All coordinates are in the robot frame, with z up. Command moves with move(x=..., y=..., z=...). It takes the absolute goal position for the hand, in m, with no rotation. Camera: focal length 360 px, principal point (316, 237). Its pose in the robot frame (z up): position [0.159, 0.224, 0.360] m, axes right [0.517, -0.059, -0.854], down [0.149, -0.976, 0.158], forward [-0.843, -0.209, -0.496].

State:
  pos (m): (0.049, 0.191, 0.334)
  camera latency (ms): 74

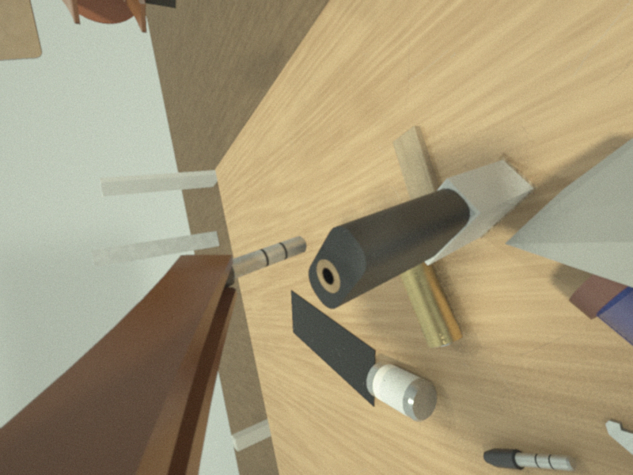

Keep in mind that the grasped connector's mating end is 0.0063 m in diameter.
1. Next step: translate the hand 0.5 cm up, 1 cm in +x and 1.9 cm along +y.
move(x=0.059, y=0.210, z=0.339)

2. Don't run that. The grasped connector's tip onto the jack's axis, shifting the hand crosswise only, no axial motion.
move(x=0.058, y=0.180, z=0.332)
